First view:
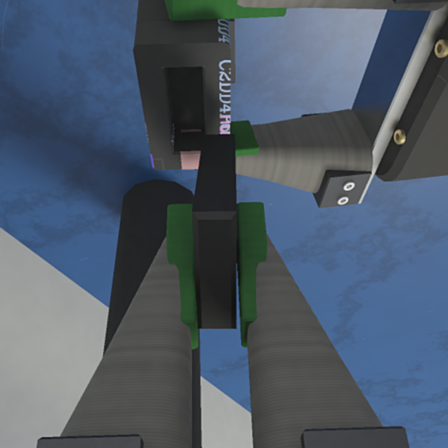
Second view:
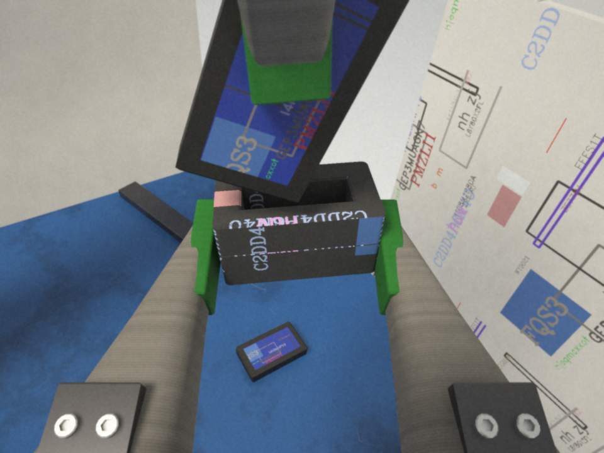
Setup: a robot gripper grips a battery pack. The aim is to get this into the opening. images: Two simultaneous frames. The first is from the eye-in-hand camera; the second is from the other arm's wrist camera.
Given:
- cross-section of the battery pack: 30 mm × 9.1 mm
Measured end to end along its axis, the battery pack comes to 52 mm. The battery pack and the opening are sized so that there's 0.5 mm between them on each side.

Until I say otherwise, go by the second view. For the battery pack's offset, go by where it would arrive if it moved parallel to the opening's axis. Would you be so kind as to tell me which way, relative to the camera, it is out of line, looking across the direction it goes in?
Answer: Toward the camera
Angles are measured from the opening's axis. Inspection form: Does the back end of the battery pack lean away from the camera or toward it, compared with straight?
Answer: The back end leans 2° away from the camera.
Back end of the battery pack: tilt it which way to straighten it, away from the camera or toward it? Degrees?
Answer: Toward the camera, 2°
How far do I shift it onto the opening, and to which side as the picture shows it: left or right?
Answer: 14.7 mm to the right
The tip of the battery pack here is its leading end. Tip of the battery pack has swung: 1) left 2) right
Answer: 1
